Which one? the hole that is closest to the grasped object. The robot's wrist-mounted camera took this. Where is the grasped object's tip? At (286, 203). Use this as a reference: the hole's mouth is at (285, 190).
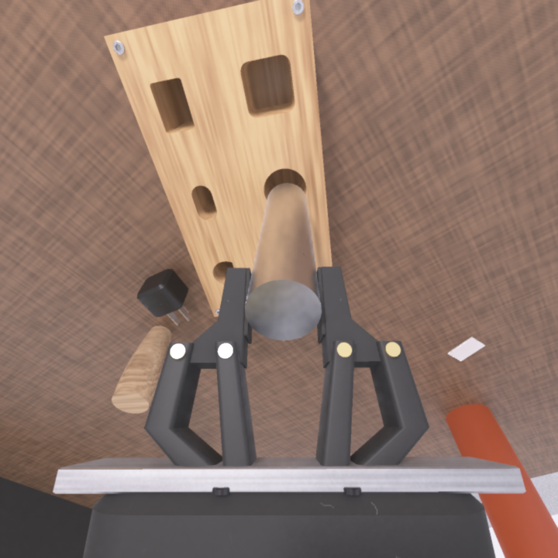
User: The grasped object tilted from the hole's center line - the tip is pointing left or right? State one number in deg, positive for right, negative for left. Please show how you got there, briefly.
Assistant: Tip at (286, 203)
50 mm back along its center line: (285, 237)
If it were straight, that would be at (288, 243)
The difference has a component of 2.6 px left
At about 2.1 px/mm, that's 2.6 / 2.1 = 1.2 mm
Its tail end leans asin(1.2 / 50) = 1° that way, so its tip points right
Final answer: 1
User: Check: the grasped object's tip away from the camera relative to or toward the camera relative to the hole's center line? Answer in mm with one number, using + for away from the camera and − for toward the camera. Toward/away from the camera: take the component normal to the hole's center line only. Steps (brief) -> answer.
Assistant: Tip at (286, 203), hole at (285, 190)
Gap along the axis ≈ 10.6 mm
Pushed straight in, it lands at (286, 196)
Its miss has a component of 6.7 px away from the camera
Scale that way ≈ 1.54 px/mm
Offset = 6.7 / 1.54 = 4.4 mm
Final answer: 4.4
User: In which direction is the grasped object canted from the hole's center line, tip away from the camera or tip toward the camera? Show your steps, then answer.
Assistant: Tip at (286, 203)
50 mm back along its center line: (285, 237)
If it were straight, that would be at (288, 243)
The difference has a component of 5.7 px toward the camera
At about 1.86 px/mm, that's 5.7 / 1.86 = 3.1 mm
Its tail end leans asin(3.1 / 50) = 4° that way, so its tip points away from the camera
Final answer: away
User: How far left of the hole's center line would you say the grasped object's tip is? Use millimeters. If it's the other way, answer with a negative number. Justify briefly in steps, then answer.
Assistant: Tip at (286, 203), hole at (285, 190)
Gap along the axis ≈ 10.6 mm
Pushed straight in, it lands at (286, 196)
Its miss has a component of 1.4 px right
Scale that way ≈ 1.58 px/mm
Offset = 1.4 / 1.58 = 0.9 mm
Final answer: -0.9
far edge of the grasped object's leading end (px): (287, 222)
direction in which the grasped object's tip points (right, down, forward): [0.03, -0.53, 0.85]
